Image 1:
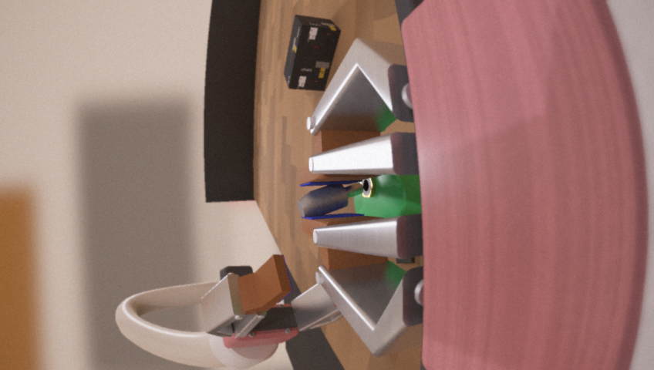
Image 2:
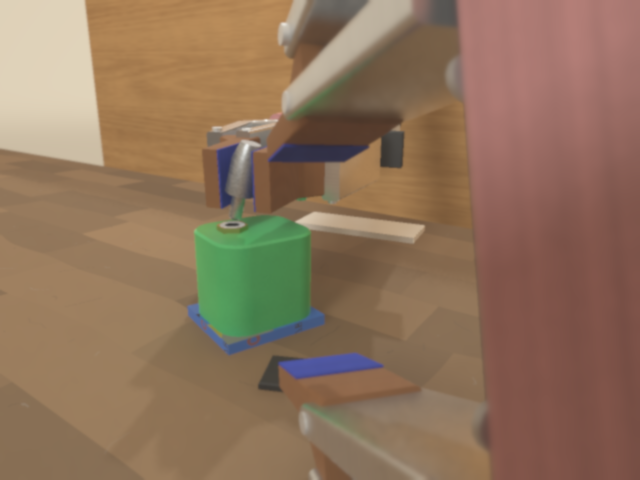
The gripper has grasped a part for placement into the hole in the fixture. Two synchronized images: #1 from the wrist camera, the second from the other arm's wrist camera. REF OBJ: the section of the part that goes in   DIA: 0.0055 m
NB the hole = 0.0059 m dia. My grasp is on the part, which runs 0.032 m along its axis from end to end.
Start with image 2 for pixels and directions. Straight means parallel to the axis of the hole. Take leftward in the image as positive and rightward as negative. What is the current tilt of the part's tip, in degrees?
13°

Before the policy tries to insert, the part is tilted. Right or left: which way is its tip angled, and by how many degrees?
Left, 13 degrees

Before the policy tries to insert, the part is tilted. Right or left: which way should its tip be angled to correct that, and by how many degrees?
Right, 13 degrees

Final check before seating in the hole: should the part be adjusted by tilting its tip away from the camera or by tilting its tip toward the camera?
It should be adjusted by tilting its tip 7° toward the camera.

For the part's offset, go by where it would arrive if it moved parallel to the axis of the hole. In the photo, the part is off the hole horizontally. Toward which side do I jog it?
The left side

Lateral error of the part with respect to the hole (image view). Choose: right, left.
Right
